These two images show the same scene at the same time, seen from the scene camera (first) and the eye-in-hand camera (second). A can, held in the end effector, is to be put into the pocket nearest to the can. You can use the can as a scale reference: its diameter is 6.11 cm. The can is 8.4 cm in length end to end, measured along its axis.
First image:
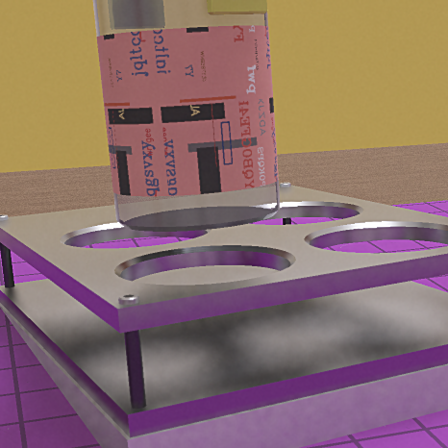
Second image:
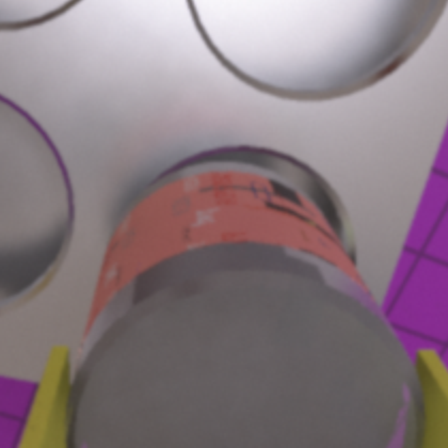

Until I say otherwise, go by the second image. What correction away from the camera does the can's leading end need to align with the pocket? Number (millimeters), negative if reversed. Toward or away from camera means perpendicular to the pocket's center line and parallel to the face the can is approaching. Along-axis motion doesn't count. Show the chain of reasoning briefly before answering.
The second image: leading end at (219,278), pocket at (235,267)
The first image: leading end at (199,217), pocket at (205,263)
Let g be the gap along the axis, d the offset away from the second image's camera, and s the offset to the right in the second image
s ≈ -5.0 mm
In the second image it looks 1.5 mm out along the axis: 0.33 g + 0.94 d + 0.03 s = 1.5
In the first image it looks 17.1 mm out along the axis: 0.98 g - 0.16 d - 0.14 s = 17.1
Solving: g = 16.1 mm, d = -3.9 mm
So: 3.9
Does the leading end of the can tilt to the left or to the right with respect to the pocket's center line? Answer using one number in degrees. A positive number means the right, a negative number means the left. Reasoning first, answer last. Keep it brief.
Leading end at (219,278)
50 mm back along its center line: (231,359)
If it were straight, that would be at (236,358)
The difference has a component of 5.1 px to the left
At about 4.89 px/mm, that's 5.1 / 4.89 = 1.0 mm
Its tail end leans asin(1.0 / 50) = 1° that way, so its leading end points to the right
So: 1
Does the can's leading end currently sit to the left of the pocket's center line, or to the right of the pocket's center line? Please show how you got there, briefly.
Leading end at (219,278), pocket at (235,267)
Gap along the axis ≈ 16.2 mm
Pushed straight in, it lands at (215,258)
Its miss has a component of 17.9 px to the left
Scale that way ≈ 3.61 px/mm
Offset = 17.9 / 3.61 = 5.0 mm
So: Left
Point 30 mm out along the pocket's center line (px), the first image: (200,182)
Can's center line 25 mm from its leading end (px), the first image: (193,150)
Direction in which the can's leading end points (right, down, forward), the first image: [0.06, 0.97, 0.23]
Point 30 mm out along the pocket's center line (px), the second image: (246,306)
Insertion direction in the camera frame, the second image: [0.01, -0.43, 0.90]
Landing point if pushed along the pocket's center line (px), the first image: (202,260)
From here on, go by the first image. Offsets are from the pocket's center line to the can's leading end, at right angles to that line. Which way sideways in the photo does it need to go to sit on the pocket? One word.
right
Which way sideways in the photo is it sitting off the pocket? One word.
left
